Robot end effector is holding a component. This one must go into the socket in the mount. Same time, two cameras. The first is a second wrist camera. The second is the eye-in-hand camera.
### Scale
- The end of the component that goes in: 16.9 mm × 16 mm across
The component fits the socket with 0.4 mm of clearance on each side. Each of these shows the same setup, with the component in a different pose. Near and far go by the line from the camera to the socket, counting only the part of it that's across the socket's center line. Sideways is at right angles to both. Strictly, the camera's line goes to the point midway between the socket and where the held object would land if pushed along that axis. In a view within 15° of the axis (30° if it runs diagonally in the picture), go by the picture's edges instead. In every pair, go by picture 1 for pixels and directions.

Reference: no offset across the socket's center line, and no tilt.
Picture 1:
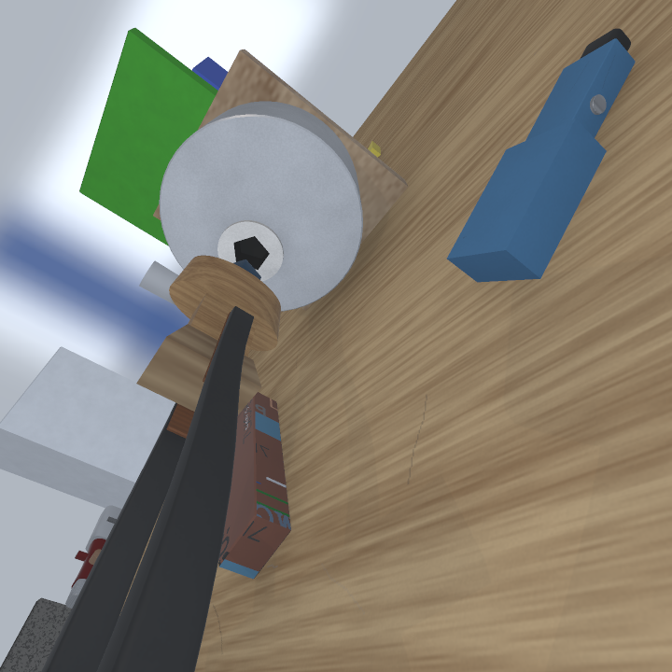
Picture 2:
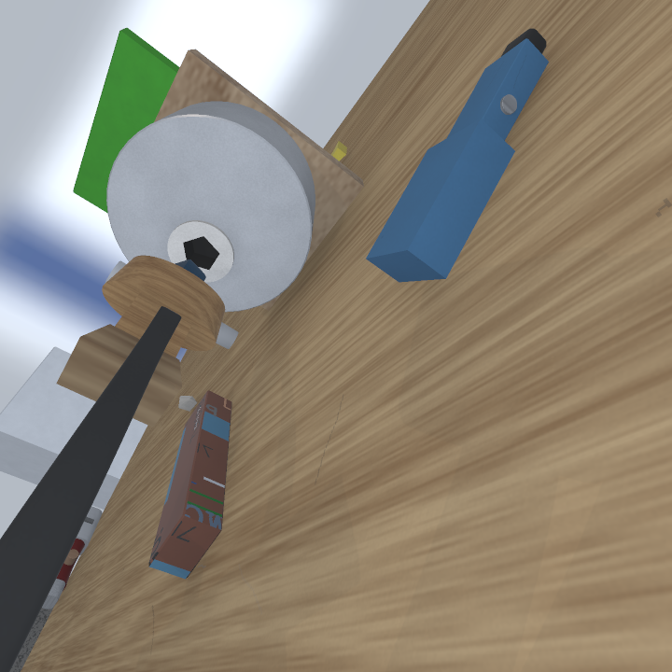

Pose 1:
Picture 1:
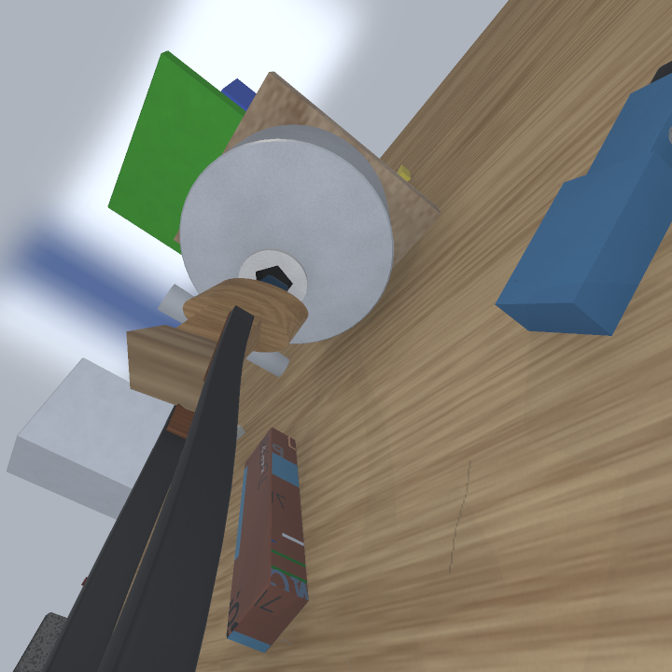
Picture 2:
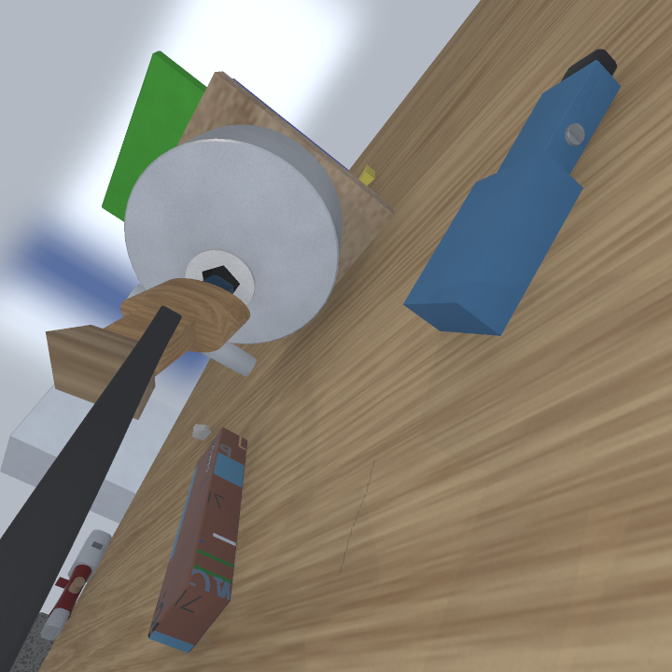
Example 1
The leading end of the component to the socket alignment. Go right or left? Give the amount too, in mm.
left, 2.3 mm
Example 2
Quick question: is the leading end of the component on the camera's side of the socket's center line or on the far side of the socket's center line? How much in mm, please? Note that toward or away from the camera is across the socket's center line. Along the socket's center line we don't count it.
far side, 1.0 mm
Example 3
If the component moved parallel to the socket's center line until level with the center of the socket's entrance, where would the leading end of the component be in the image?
(276, 286)

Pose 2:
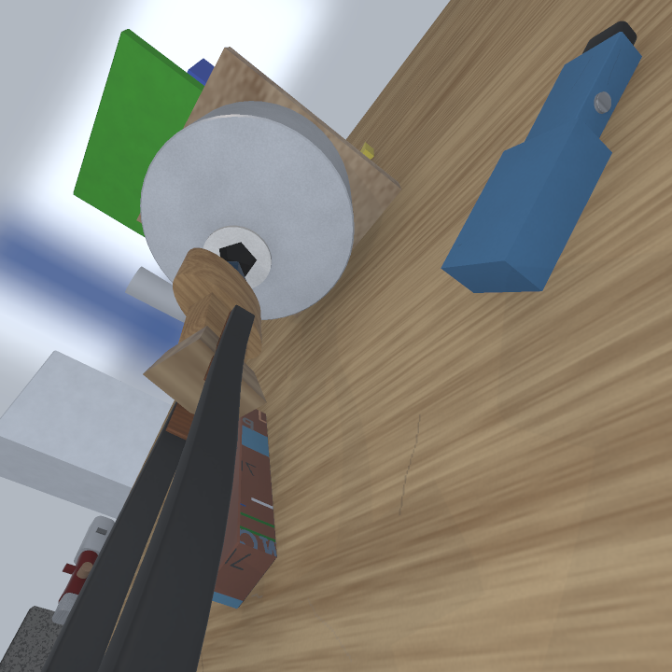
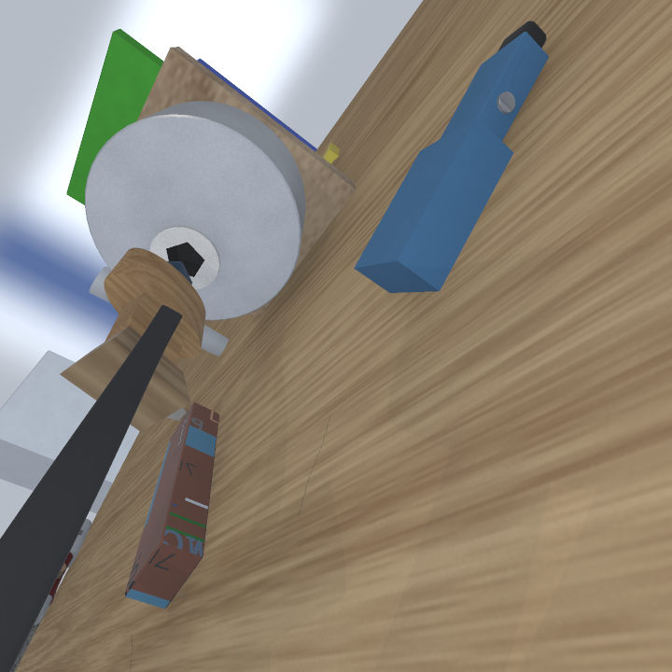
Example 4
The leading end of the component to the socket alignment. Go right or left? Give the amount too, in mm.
right, 1.3 mm
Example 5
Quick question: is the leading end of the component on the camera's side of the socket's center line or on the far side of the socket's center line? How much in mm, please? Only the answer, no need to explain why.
far side, 1.9 mm
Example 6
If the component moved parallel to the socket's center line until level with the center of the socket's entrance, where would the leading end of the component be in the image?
(232, 261)

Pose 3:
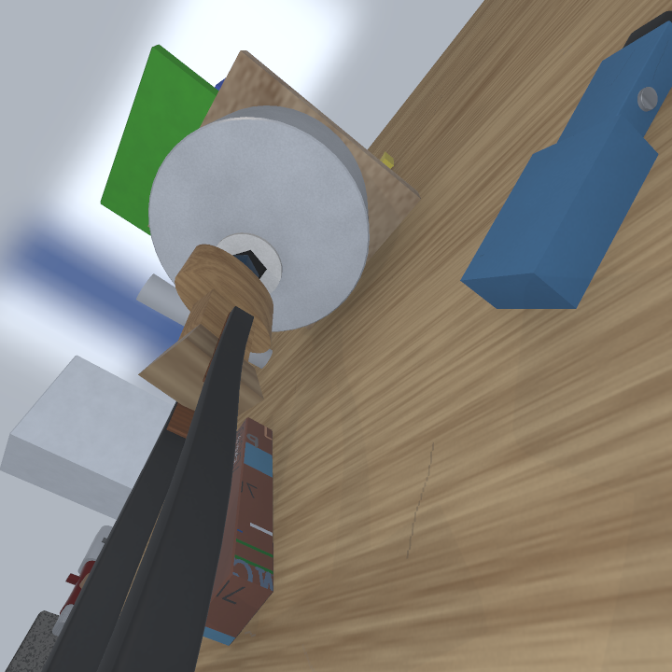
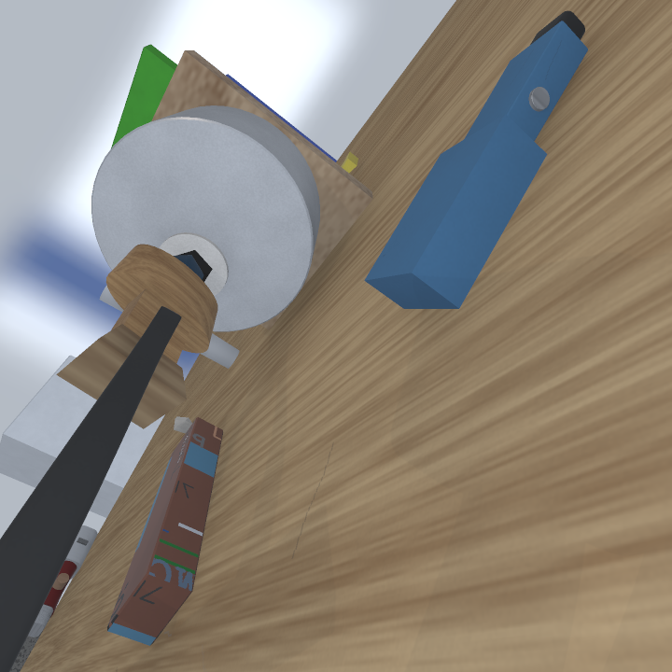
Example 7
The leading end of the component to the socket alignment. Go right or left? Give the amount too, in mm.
right, 2.6 mm
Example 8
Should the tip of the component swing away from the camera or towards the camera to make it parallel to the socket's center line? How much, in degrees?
away, 2°
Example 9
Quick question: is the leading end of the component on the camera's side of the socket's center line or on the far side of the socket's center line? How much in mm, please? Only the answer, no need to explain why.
0.0 mm
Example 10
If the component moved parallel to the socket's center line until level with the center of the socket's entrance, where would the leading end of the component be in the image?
(241, 265)

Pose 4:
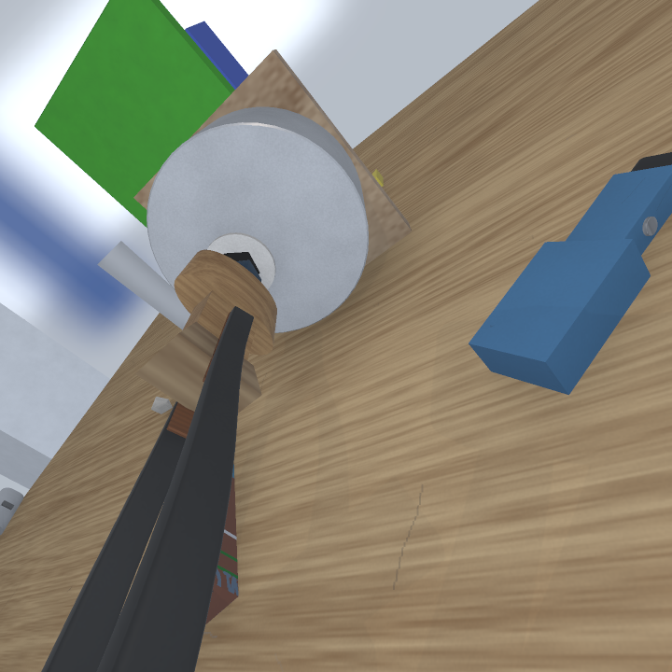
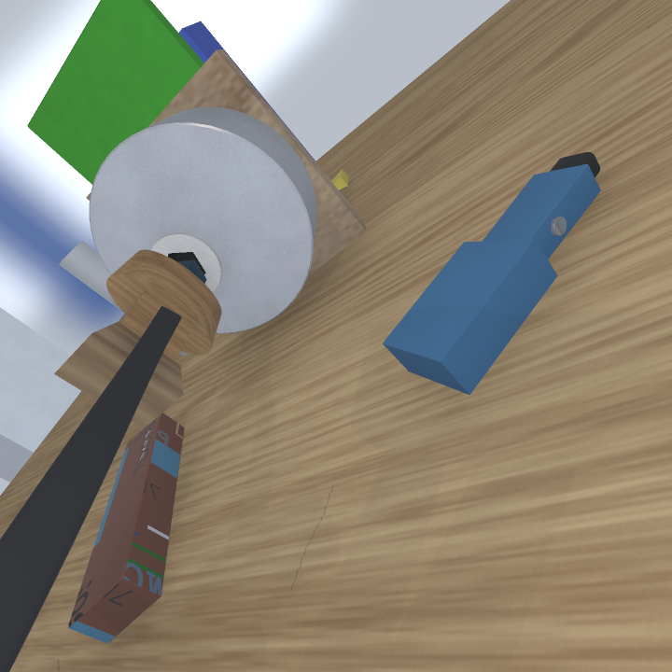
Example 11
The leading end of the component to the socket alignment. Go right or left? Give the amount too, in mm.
left, 2.2 mm
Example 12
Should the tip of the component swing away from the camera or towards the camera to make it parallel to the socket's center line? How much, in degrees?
0°
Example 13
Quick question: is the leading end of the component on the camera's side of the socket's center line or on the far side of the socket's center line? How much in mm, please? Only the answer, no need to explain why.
far side, 0.8 mm
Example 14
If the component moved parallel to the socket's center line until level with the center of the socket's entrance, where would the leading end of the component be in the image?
(243, 271)

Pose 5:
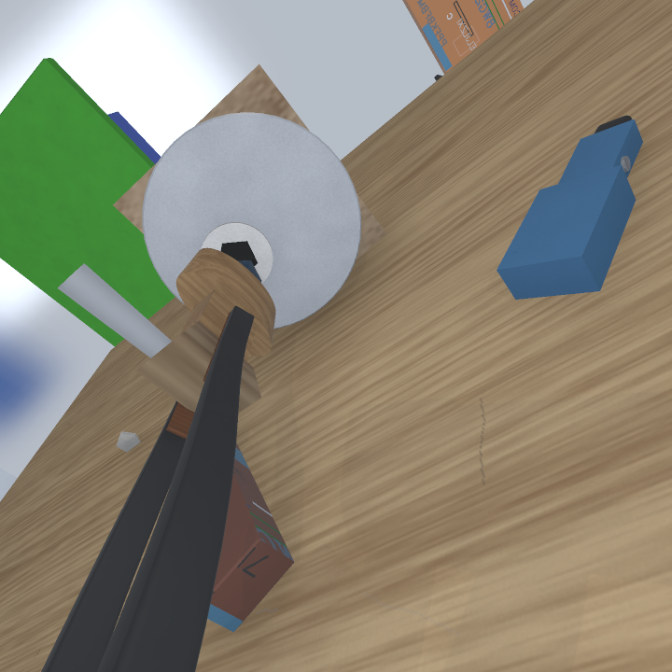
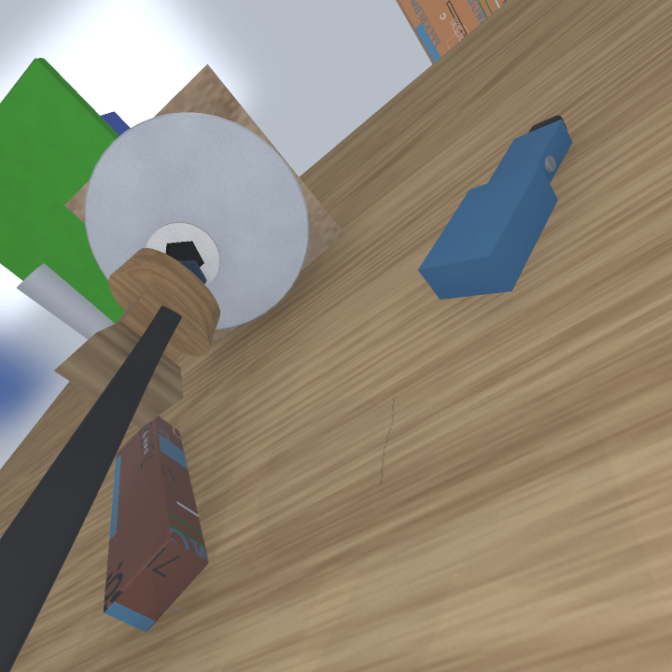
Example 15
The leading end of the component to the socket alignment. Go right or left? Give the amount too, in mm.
left, 2.8 mm
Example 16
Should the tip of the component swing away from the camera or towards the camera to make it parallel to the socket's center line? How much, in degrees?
away, 11°
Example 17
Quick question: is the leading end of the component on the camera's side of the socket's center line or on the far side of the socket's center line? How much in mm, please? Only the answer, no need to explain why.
far side, 5.1 mm
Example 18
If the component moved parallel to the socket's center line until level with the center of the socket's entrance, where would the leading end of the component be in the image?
(243, 270)
